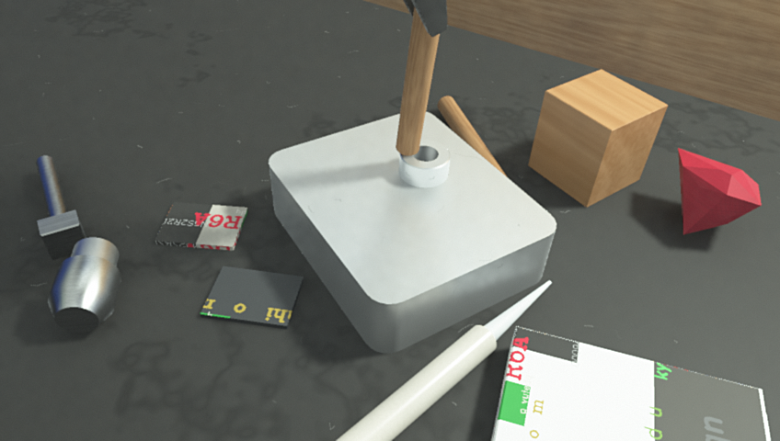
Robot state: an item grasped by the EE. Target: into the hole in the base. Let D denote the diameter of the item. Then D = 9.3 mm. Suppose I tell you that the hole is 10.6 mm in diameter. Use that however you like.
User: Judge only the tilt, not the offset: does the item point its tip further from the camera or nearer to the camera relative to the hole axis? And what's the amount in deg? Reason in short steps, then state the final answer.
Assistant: Tip at [407, 148]
50 mm back along its center line: [424, 39]
If it were straight, that would be at [415, 27]
The difference has a component of 9.5 px nearer to the camera
At about 1.33 px/mm, that's 9.5 / 1.33 = 7.1 mm
Its tail end leans asin(7.1 / 50) = 8° that way, so its tip points further from the camera
Answer: Further, 8°

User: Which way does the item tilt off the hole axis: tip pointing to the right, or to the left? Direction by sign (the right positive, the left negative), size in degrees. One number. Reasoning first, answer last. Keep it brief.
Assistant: Tip at [407, 148]
50 mm back along its center line: [424, 39]
If it were straight, that would be at [415, 27]
The difference has a component of 10.0 px to the right
At about 2.99 px/mm, that's 10.0 / 2.99 = 3.3 mm
Its tail end leans asin(3.3 / 50) = 4° that way, so its tip points to the left
Answer: -4
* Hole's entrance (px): [425, 153]
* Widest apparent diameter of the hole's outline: 27 px
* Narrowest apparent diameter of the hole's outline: 16 px
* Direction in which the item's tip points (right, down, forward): [-0.09, 0.63, 0.77]

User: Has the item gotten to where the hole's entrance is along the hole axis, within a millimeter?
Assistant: Yes
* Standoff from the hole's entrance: 0.8 mm
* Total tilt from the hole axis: 9°
